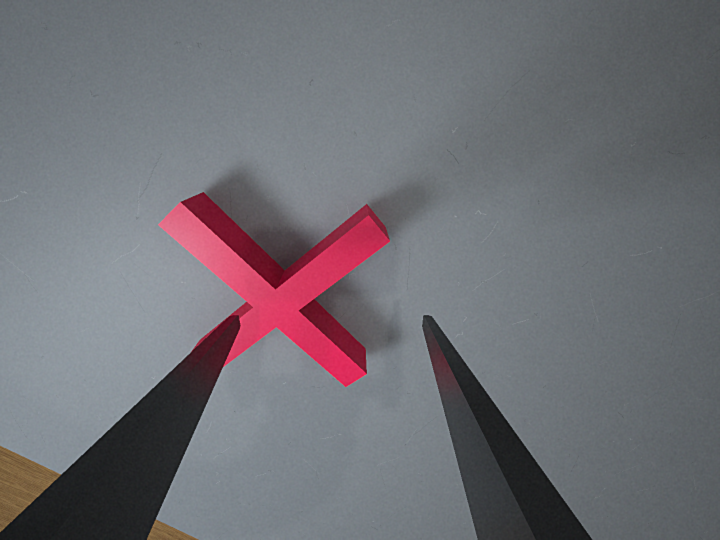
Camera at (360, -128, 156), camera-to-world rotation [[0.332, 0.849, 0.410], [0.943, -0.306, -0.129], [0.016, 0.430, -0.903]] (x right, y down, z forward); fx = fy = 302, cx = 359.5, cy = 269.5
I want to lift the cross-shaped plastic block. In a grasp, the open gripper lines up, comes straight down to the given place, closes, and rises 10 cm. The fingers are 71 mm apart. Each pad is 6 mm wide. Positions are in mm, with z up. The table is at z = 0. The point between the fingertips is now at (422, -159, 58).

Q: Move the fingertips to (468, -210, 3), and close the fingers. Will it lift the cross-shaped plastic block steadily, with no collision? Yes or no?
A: No

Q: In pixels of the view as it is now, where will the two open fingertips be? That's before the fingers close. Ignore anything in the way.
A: (235, 349) and (346, 348)

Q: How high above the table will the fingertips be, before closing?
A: 3 mm

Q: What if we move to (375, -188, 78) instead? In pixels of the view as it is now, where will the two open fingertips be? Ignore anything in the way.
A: (38, 262) and (296, 263)
